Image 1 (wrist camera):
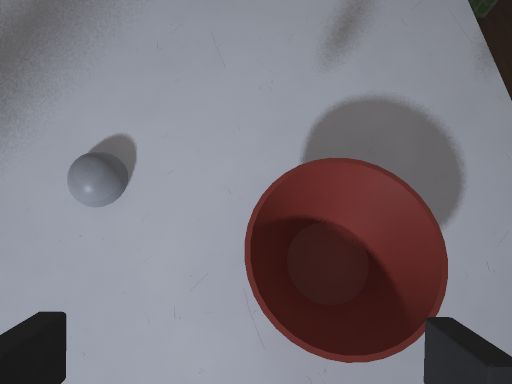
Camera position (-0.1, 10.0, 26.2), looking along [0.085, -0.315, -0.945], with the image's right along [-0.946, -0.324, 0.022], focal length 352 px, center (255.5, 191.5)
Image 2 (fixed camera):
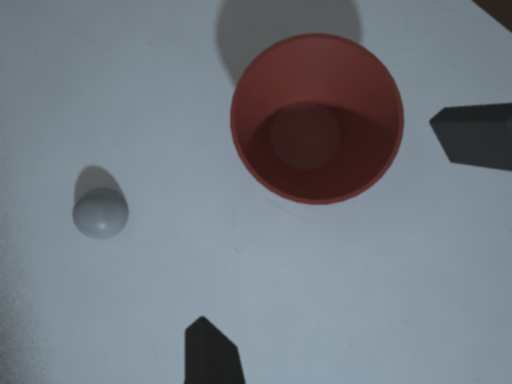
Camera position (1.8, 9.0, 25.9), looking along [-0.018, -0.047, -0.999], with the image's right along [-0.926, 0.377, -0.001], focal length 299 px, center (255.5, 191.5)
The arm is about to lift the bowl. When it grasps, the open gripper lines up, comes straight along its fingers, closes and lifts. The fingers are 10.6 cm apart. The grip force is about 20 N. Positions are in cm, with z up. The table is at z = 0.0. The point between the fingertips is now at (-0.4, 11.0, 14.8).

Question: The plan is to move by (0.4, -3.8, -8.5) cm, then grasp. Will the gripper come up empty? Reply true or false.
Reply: true

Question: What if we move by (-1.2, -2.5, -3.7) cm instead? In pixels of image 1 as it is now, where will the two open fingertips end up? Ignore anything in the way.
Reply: (167, 287) and (420, 291)

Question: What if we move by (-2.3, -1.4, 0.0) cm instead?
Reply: (159, 325) and (506, 330)

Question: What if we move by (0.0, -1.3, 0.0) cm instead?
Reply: (87, 303) and (430, 308)

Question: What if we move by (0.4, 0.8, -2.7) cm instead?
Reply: (83, 356) and (374, 360)

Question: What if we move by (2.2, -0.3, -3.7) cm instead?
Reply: (65, 310) and (328, 314)
